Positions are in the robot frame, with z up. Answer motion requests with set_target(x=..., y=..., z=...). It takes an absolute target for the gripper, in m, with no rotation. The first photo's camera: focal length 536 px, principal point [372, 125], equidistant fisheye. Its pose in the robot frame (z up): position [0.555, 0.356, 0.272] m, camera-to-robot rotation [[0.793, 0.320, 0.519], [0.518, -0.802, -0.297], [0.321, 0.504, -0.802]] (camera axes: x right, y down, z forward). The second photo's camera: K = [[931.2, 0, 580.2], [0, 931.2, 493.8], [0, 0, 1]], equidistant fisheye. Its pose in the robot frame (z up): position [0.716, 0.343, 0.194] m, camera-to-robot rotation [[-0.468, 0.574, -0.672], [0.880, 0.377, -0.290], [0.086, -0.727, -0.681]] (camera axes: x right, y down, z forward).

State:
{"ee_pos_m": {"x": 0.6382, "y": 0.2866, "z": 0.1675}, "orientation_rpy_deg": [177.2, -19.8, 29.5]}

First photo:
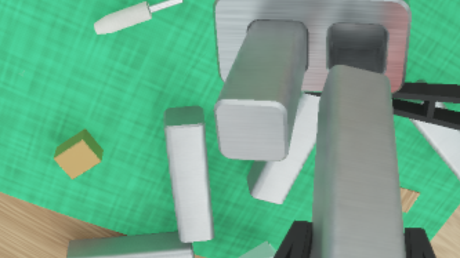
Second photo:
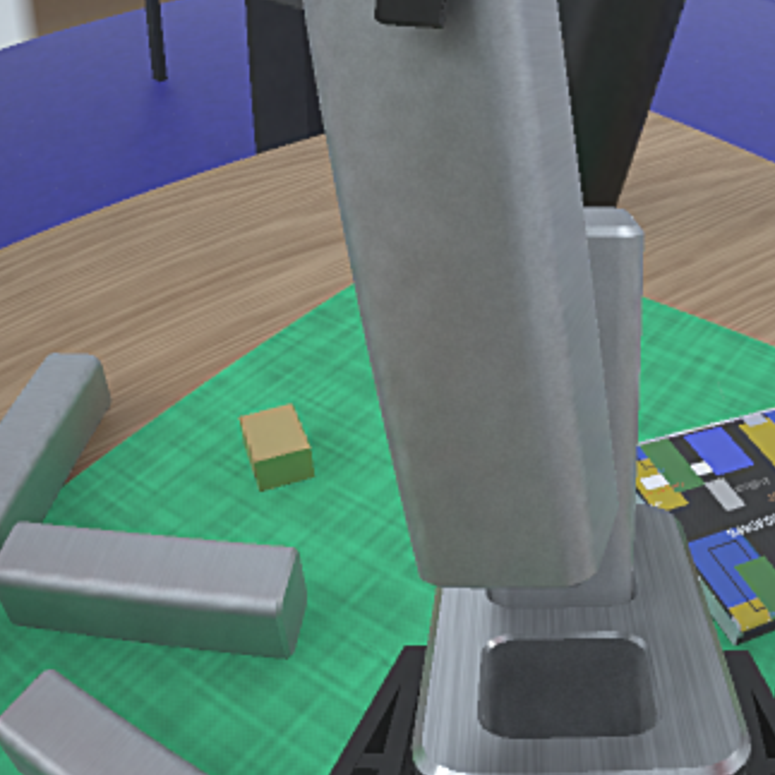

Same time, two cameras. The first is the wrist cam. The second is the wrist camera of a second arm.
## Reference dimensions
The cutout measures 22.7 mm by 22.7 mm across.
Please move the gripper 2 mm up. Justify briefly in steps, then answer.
Now at {"x": 0.6382, "y": 0.2866, "z": 0.1675}
Move by {"x": 0.0000, "y": 0.0000, "z": 0.0020}
x: 0.6382 + 0.0000 = 0.6382
y: 0.2866 + 0.0000 = 0.2866
z: 0.1675 + 0.0020 = 0.1695
Answer: set_target(x=0.6382, y=0.2866, z=0.1695)
